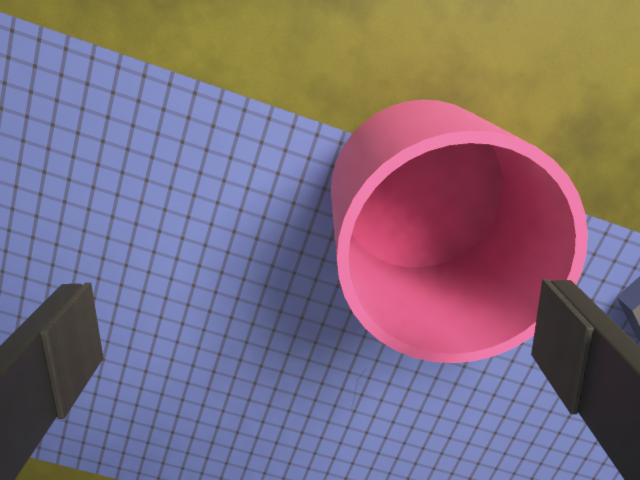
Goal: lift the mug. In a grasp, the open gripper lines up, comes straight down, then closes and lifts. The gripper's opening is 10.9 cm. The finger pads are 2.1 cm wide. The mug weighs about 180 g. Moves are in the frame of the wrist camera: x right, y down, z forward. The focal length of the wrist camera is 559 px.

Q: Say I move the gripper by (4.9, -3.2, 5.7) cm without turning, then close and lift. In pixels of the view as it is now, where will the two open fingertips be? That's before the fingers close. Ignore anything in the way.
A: (302, 206) and (612, 204)

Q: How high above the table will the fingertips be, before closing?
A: 4.5 cm

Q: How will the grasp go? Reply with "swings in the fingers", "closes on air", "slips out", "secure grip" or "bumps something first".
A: secure grip

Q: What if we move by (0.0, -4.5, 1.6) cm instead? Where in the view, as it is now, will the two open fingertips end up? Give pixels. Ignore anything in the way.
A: (120, 150) and (514, 148)
